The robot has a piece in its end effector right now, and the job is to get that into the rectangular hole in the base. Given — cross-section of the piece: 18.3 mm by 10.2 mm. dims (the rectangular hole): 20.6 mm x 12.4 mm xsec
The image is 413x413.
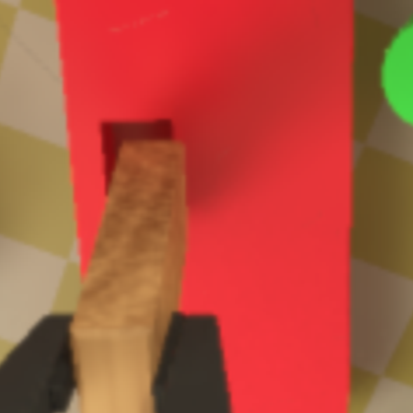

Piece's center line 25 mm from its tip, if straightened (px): x=148, y=248
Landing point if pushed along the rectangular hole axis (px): x=157, y=182
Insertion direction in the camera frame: [-0.08, -0.42, 0.90]
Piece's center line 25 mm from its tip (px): x=144, y=253

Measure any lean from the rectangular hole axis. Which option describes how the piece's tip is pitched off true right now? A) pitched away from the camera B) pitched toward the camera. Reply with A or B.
B

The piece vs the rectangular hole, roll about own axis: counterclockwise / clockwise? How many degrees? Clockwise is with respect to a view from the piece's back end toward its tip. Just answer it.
0°

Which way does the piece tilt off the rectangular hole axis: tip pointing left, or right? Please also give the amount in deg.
1° right

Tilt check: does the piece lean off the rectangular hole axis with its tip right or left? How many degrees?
1° right
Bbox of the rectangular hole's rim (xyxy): [99, 119, 178, 230]

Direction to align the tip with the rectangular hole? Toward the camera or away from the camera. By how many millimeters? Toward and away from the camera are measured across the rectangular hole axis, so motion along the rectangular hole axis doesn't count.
0.7 mm toward

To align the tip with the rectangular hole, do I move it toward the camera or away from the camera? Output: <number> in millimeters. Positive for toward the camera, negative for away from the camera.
0.7
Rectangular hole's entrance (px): x=139, y=176
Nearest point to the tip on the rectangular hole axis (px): x=138, y=182
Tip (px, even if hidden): x=156, y=188
